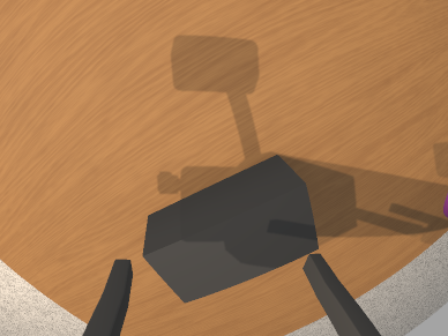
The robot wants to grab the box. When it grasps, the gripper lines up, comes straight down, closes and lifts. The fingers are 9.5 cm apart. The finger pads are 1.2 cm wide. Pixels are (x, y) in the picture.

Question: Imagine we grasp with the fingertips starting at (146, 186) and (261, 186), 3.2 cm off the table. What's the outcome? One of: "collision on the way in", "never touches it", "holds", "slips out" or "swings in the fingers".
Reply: collision on the way in
